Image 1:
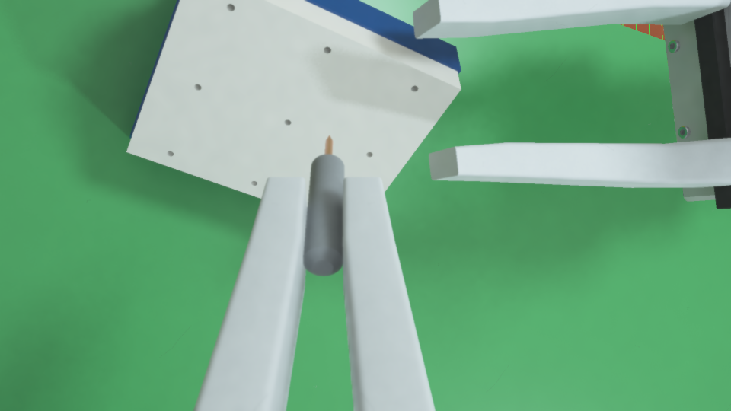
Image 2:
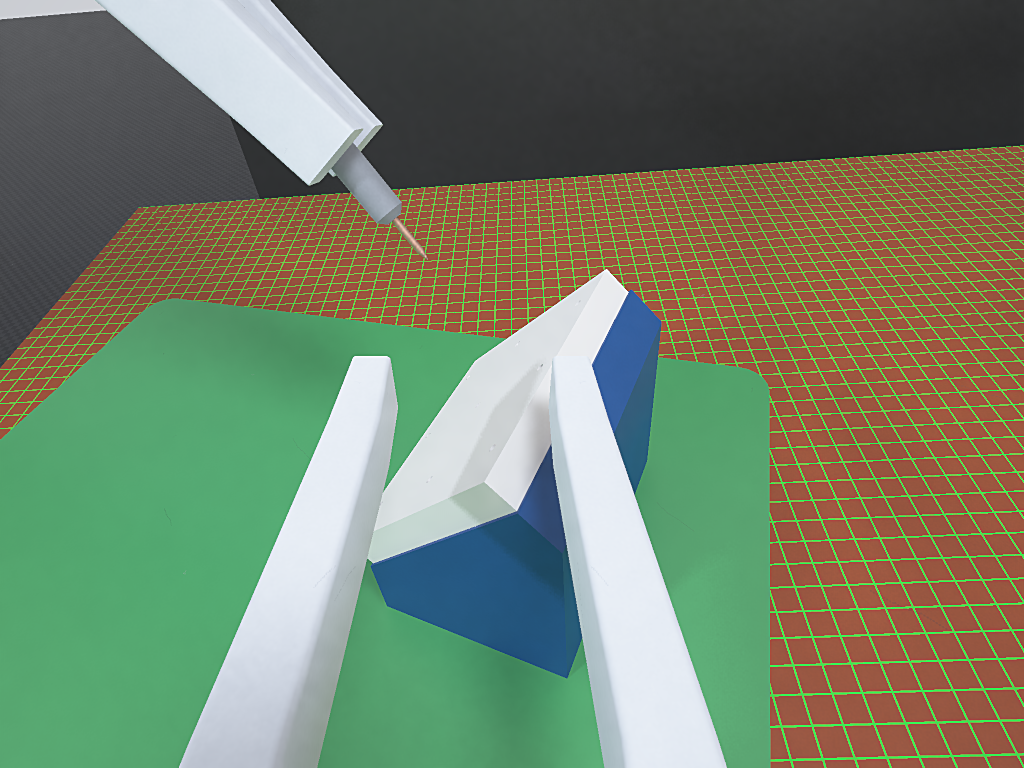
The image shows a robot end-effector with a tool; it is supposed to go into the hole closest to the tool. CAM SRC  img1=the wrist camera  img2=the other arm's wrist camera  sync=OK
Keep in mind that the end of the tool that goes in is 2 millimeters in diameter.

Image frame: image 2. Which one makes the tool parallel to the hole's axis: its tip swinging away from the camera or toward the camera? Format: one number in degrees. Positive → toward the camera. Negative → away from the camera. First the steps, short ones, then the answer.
Tip at [427, 259]
30 mm back along its center line: [349, 165]
If it were straight, that would be at [340, 174]
The difference has a component of 0.6 px toward the camera
At about 0.65 px/mm, that's 0.6 / 0.65 = 0.9 mm
Its rear end leans asin(0.9 / 30) = 2° that way, so its tip points away from the camera
Answer: 2
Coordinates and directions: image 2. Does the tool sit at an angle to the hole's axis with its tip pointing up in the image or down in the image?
down
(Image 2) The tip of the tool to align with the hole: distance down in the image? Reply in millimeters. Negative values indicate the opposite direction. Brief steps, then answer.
Tip at [427, 259], hole at [539, 367]
Gap along the axis ≈ 42.8 mm
Pushed straight in, it lands at [539, 369]
Its miss has a component of 1.6 px down in the image
Scale that way ≈ 3.57 px/mm
Offset = 1.6 / 3.57 = 0.4 mm
Answer: -0.4
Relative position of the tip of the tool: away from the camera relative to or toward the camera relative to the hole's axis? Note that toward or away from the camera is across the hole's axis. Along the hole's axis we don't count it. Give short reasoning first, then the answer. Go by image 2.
Image 2: tip at [427, 259], hole at [539, 367]
Image 1: tip at [329, 135], hole at [327, 50]
Let g be the gap along the axis, d the offset away from image 2's camera, and s the offset downward in image 2
s ≈ 0.5 mm
In image 2 it looks 41.0 mm out along the axis: 0.97 g + 0.25 d = 41.0
In image 1 it looks 1.6 mm across the axis (right is positive): -0.93 d + 0.38 s = 1.6
Solving: g = 42.7 mm, d = -1.5 mm
Answer: toward
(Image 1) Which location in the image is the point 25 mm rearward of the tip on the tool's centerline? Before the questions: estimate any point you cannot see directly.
[326, 191]
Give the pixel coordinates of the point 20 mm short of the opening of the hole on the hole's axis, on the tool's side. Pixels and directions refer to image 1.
[325, 86]
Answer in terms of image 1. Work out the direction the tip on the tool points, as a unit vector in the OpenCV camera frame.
[-0.01, -0.62, 0.79]
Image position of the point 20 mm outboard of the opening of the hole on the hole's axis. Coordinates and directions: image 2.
[489, 317]
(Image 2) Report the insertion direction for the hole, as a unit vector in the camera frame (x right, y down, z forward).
[0.70, 0.67, 0.24]
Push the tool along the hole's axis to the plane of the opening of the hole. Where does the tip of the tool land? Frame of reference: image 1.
[332, 50]
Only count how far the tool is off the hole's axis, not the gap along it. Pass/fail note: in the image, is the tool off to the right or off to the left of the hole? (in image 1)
Off to the right
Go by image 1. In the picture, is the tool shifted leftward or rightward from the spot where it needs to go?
It's shifted rightward.
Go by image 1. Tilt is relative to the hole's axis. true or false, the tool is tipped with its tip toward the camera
false
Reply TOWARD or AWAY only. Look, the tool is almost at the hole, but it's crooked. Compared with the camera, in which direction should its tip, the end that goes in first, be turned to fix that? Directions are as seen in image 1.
TOWARD
